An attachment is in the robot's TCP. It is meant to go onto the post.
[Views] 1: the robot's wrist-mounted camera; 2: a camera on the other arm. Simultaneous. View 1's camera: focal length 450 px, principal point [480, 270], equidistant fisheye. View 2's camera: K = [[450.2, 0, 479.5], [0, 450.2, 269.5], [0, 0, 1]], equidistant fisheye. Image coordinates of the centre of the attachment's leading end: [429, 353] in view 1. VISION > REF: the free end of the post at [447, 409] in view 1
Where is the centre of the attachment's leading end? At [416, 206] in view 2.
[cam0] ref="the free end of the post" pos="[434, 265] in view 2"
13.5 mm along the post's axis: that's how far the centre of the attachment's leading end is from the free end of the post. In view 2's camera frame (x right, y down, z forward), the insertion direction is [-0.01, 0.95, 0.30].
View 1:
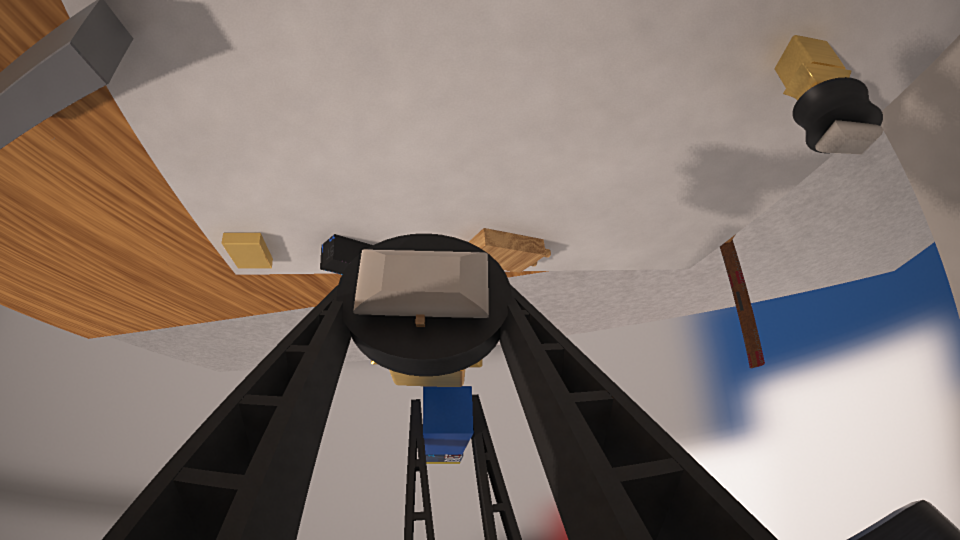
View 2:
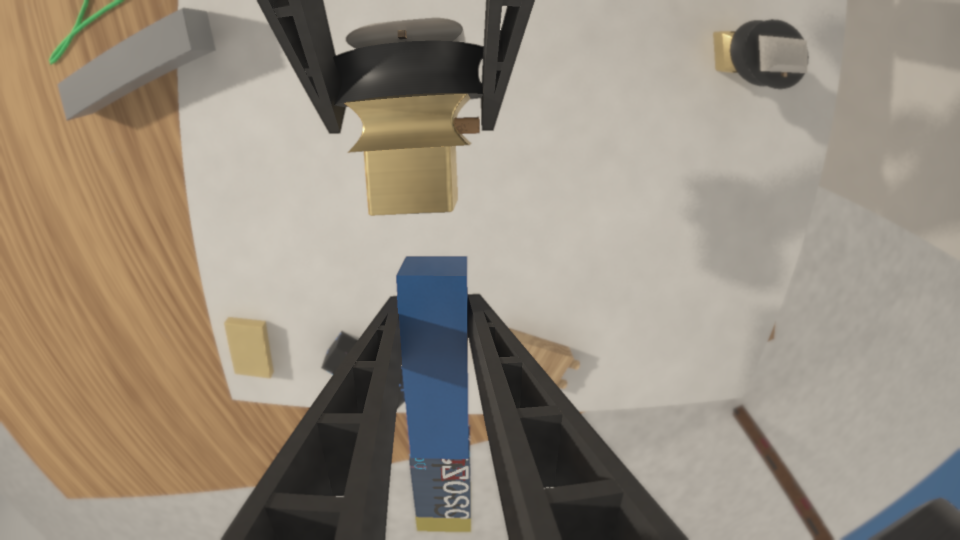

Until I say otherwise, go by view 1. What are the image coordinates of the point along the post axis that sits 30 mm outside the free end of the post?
[451, 388]
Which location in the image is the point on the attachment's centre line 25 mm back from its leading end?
[426, 325]
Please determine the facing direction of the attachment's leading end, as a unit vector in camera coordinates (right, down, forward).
[-0.06, 0.51, 0.86]
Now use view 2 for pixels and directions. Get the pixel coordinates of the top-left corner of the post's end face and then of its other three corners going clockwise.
[405, 256], [467, 256], [466, 275], [395, 275]
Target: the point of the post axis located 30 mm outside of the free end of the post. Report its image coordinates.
[432, 157]
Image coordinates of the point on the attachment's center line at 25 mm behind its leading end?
[411, 126]
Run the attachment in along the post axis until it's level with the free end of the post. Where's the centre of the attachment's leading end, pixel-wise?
[417, 248]
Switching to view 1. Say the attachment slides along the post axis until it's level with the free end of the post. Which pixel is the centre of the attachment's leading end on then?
[429, 365]
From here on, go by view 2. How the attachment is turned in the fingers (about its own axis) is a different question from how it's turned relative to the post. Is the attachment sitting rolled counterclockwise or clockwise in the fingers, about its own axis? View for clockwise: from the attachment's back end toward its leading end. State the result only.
Clockwise
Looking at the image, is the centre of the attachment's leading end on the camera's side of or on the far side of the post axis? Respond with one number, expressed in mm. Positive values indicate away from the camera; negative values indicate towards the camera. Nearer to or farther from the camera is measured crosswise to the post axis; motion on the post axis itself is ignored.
+18.3
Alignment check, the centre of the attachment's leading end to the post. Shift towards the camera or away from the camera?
Towards
